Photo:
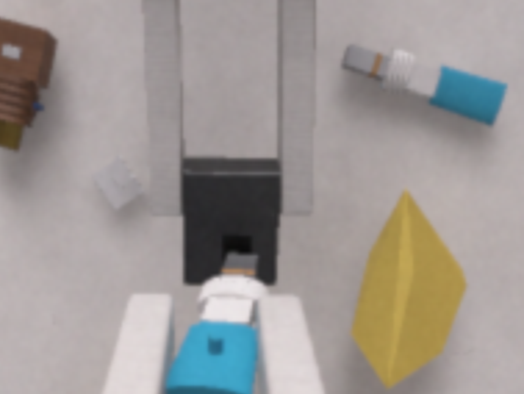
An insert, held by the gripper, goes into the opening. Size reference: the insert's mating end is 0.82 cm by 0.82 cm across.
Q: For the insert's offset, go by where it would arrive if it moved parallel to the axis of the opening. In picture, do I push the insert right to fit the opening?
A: No
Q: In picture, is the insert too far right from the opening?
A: Yes
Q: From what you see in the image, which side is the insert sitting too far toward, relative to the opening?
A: The right
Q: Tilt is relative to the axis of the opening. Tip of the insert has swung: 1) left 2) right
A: 2
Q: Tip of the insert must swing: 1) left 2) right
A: 1
